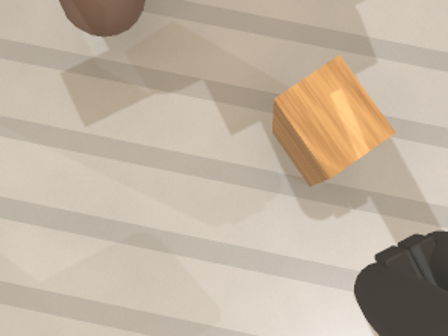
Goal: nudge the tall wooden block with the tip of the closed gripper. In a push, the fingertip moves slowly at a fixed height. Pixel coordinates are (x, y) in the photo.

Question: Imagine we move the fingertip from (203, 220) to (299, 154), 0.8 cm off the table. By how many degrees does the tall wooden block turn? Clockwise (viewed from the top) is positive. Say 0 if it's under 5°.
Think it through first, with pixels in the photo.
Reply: In the photo, it goes mostly right.
The center of mass is at (321, 132). Projected to the push's height, it's at (315, 141).
The push's line passes through the center of mass.
Pushing right, through the center of mass, slides it with almost no turn.
Answer: 0
